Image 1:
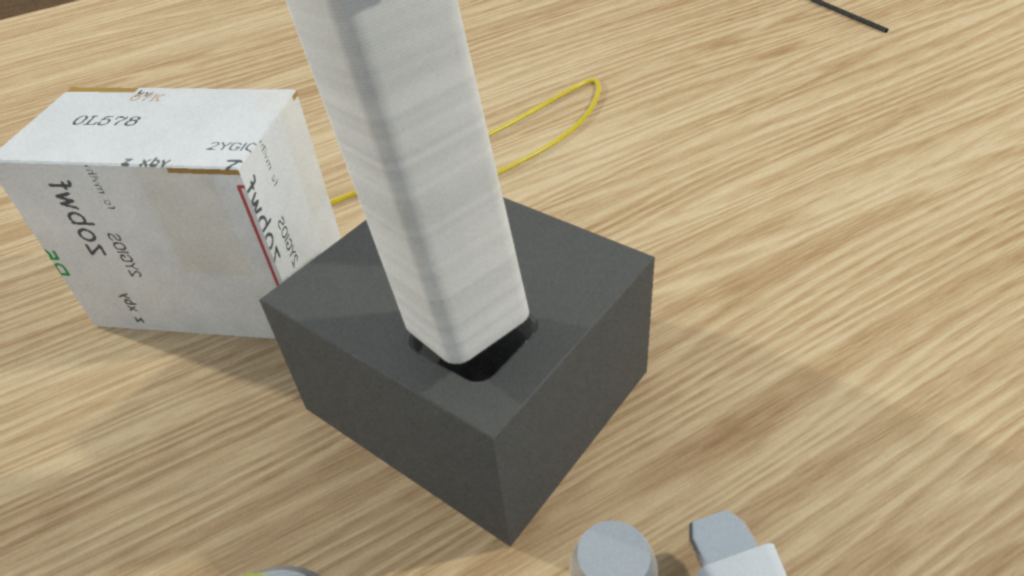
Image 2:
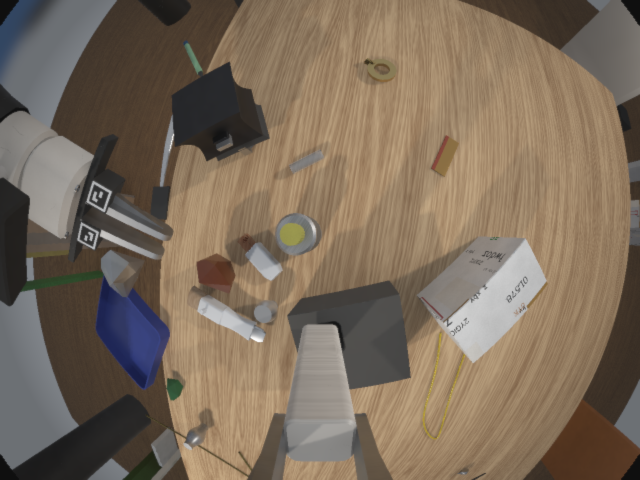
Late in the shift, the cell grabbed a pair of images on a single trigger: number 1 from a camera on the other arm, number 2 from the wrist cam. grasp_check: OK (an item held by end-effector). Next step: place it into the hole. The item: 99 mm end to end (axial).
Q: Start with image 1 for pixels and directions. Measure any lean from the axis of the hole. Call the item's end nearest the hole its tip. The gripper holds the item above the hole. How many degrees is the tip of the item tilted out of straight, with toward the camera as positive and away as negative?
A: +6°
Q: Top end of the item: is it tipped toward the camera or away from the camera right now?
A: away
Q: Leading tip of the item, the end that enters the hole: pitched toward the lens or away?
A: Toward the lens
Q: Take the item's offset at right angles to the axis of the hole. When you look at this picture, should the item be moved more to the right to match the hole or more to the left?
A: right
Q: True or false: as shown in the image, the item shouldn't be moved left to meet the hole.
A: True
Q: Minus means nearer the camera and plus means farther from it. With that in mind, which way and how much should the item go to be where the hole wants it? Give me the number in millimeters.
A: +4 mm
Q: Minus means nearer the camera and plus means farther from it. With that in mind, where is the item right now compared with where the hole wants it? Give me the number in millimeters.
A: -4 mm
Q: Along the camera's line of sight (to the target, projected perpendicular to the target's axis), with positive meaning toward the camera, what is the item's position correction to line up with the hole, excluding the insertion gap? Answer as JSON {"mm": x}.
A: {"mm": -4}
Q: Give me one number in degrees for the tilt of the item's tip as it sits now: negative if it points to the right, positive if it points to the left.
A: -5°
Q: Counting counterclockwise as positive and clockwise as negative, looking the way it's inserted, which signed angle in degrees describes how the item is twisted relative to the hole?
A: -13°
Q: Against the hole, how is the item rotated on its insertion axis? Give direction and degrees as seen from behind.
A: Clockwise 13°
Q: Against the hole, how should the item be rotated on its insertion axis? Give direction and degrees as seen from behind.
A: Anticlockwise 13°
